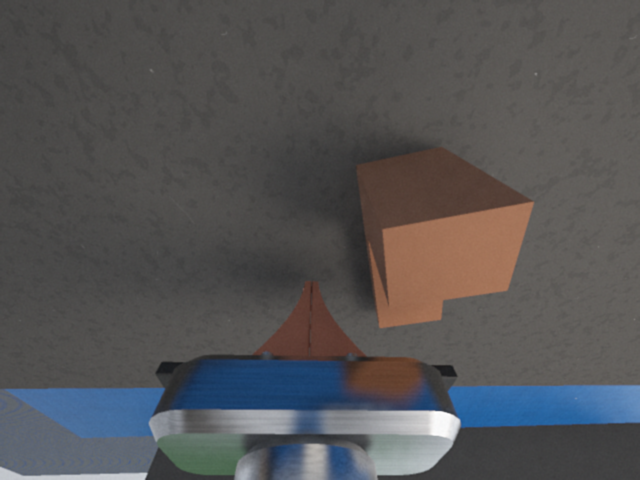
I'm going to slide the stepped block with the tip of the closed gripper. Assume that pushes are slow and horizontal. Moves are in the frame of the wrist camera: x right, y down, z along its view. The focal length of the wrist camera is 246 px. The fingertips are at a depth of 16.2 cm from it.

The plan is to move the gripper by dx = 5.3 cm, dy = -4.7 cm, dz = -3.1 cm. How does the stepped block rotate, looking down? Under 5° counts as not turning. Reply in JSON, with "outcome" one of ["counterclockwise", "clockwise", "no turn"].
{"outcome": "clockwise"}
